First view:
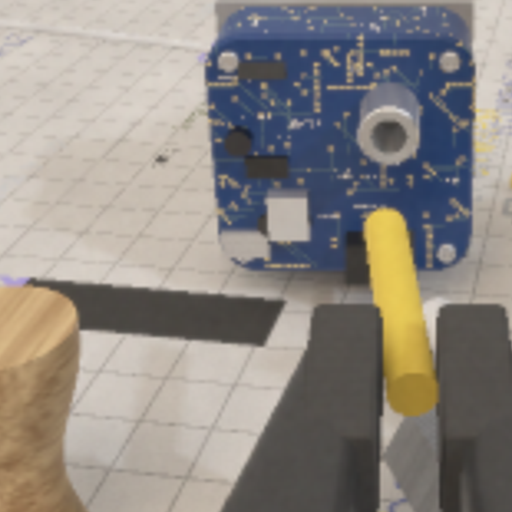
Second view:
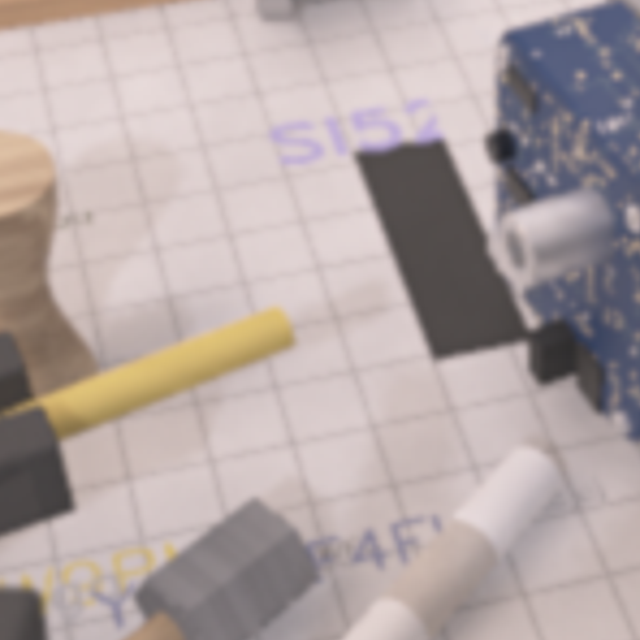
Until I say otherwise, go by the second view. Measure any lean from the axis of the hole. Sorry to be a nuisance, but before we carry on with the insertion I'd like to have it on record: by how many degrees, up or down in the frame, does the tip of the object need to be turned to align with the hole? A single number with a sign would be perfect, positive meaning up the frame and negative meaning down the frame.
-4°
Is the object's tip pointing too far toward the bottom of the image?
No
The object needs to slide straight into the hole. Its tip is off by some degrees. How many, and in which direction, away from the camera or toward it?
4 degrees, away from the camera.
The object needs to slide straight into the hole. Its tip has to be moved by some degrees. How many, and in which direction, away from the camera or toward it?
4 degrees, toward the camera.
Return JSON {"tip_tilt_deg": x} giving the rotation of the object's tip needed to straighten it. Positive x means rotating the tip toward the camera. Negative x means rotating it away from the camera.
{"tip_tilt_deg": 4}
